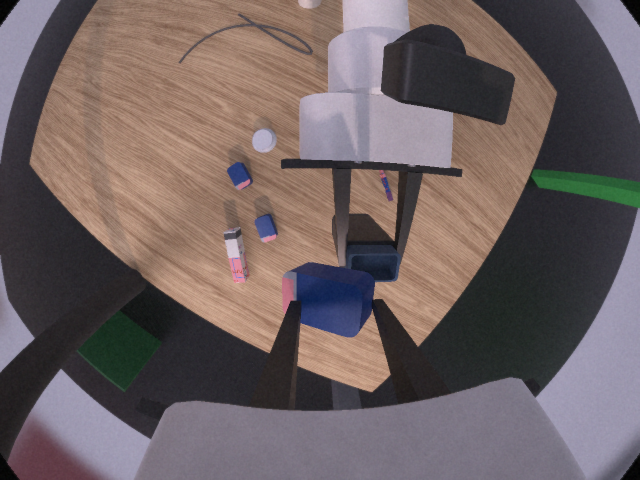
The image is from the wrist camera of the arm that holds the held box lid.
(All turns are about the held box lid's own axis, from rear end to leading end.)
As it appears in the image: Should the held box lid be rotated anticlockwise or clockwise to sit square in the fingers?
anticlockwise
